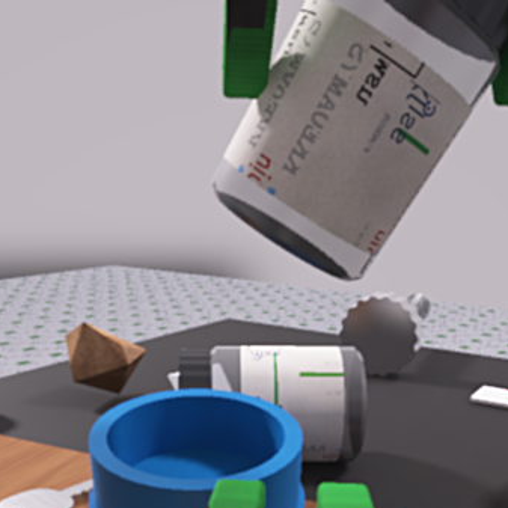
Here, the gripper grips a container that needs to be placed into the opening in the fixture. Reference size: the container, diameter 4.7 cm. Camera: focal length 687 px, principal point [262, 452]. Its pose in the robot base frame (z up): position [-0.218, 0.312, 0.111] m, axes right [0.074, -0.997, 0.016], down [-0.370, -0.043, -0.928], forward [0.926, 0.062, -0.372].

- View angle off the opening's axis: 62°
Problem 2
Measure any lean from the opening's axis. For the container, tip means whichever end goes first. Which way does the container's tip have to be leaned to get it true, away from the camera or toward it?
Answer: Away
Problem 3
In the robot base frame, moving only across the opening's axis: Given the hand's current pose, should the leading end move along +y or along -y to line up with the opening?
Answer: +y
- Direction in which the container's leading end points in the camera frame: [-0.51, 0.76, 0.39]
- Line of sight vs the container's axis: 83°
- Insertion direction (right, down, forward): [-0.03, 0.87, 0.49]
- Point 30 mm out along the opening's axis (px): [195, 338]
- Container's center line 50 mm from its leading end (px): [394, 50]
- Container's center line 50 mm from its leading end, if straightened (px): [294, 14]
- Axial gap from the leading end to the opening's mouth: 5.8 cm
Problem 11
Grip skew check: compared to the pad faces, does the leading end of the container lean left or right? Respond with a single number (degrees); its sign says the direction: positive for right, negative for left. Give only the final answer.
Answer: -29
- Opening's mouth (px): [196, 432]
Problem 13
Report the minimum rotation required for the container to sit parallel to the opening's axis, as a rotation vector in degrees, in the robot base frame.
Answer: [-29, -4, -4]
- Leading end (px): [284, 236]
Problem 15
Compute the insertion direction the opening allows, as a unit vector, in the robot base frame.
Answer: [0.13, 0.02, -0.99]
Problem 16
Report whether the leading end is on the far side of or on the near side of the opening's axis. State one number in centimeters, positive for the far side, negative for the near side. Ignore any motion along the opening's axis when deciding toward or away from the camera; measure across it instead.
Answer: 0.4
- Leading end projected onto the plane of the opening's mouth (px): [275, 428]
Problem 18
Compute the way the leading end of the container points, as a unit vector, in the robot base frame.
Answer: [0.04, 0.50, -0.86]
